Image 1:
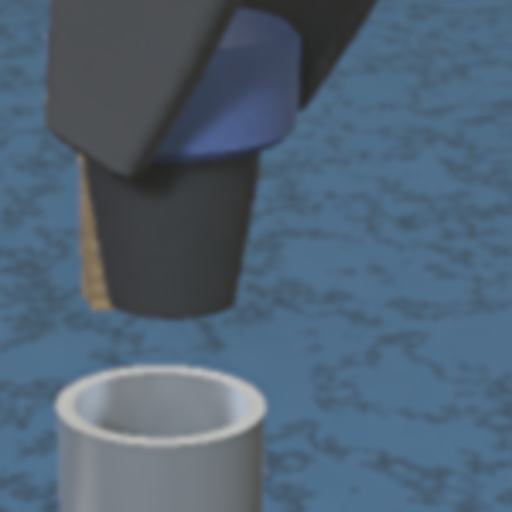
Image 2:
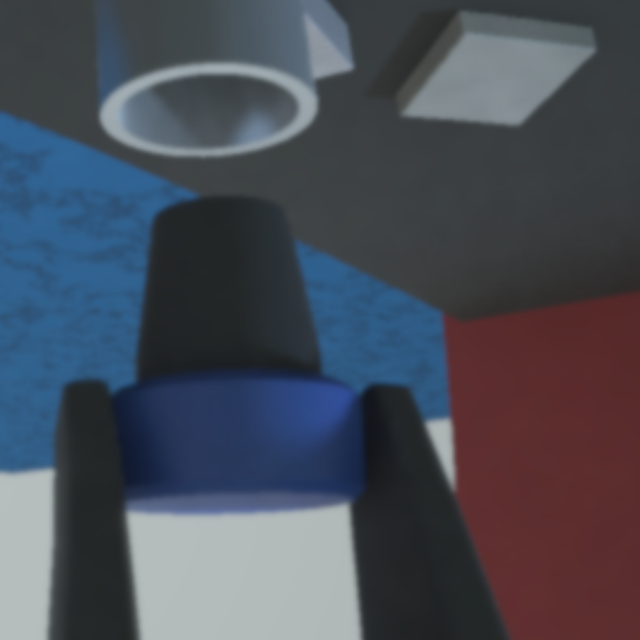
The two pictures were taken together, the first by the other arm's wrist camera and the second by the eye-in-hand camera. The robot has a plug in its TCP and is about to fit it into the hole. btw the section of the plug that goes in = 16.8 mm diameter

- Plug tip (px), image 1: (171, 298)
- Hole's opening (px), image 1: (161, 403)
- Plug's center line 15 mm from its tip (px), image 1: (172, 147)
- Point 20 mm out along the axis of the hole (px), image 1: (161, 211)
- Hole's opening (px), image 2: (209, 113)
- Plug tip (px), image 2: (219, 219)
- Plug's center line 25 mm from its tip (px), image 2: (233, 489)
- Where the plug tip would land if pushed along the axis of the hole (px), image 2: (210, 108)
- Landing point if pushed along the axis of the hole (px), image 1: (171, 406)

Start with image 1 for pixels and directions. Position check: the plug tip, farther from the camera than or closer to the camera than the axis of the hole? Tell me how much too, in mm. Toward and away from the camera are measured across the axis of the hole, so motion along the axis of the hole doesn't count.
Closer, 0.6 mm

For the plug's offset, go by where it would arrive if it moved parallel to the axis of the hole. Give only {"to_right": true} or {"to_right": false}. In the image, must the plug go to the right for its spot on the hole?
{"to_right": false}

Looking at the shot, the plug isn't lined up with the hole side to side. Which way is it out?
Right

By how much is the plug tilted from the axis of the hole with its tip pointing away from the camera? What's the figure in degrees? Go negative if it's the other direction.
0
